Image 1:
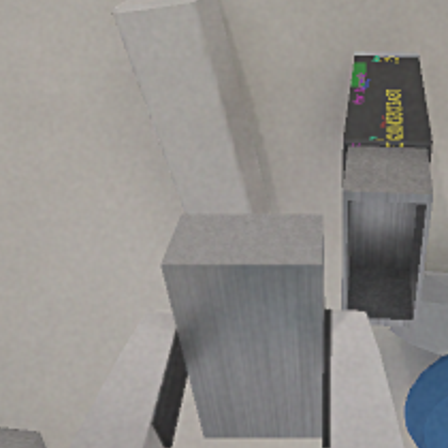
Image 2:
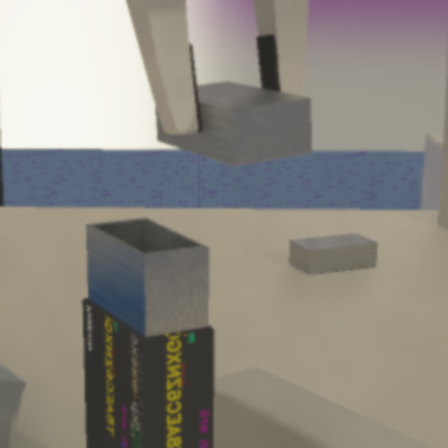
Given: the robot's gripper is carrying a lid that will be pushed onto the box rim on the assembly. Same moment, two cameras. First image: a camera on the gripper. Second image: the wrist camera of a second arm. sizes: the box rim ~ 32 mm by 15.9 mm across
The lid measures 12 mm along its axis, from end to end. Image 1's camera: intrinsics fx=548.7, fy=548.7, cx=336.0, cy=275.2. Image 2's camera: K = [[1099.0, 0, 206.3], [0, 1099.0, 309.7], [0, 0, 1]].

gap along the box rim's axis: 20 mm
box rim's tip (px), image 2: (145, 235)
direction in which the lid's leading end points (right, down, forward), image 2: [0.05, 0.94, 0.34]
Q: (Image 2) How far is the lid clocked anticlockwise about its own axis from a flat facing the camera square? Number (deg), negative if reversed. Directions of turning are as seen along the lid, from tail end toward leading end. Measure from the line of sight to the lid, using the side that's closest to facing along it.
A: 30
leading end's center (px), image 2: (231, 147)
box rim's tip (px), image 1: (383, 265)
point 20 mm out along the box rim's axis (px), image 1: (382, 338)
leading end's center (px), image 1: (263, 308)
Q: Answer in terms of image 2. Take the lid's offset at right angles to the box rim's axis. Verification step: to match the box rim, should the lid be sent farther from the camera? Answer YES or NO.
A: NO
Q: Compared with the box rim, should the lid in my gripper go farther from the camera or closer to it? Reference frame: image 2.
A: It should go closer to the camera.
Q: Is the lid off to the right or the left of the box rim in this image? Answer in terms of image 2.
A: The right
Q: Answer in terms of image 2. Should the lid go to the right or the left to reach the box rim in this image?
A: The left
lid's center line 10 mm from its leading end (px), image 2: (229, 103)
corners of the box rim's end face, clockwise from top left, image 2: (85, 224), (145, 217), (209, 247), (144, 255)
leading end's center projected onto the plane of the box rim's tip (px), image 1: (281, 239)
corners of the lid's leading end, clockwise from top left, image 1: (181, 212), (323, 212), (326, 382), (216, 382)
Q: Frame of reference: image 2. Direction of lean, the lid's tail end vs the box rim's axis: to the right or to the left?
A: left
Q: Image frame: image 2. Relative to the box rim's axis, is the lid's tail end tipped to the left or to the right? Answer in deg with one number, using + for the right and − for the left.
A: -4
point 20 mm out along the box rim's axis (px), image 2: (144, 148)
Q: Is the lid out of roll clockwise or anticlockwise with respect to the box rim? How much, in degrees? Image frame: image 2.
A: 0°
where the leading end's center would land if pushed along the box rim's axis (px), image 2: (230, 231)
